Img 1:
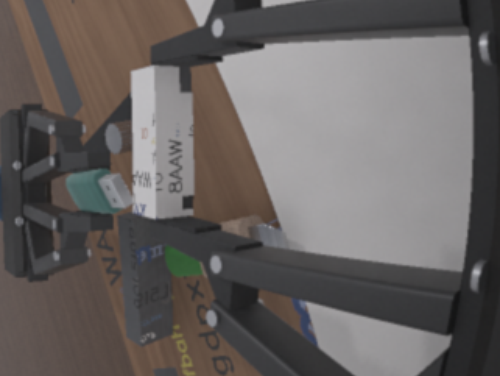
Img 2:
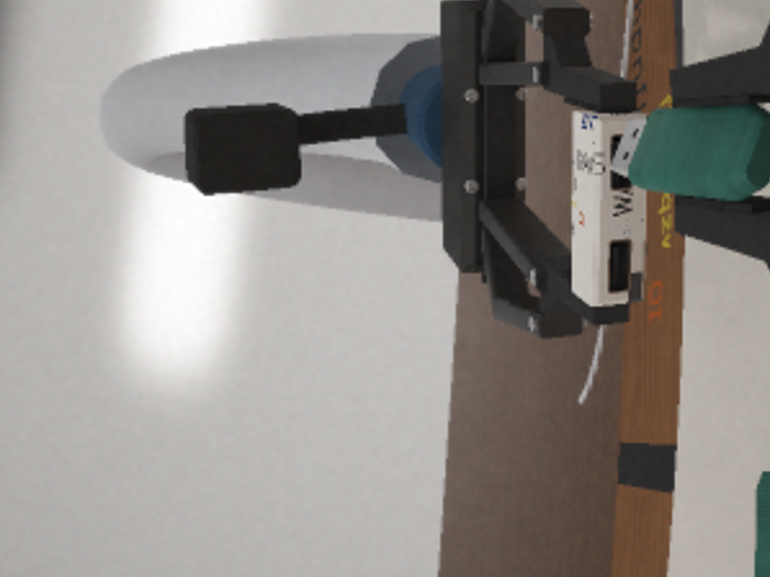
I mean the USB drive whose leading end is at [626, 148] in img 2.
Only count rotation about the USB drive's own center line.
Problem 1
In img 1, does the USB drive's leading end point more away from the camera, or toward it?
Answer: toward

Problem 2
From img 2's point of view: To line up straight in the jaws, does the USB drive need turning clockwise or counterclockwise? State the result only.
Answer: counterclockwise

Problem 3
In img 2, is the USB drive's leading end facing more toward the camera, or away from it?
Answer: away

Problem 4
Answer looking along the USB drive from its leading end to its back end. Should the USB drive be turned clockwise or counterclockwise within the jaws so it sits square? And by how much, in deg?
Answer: clockwise, 27°
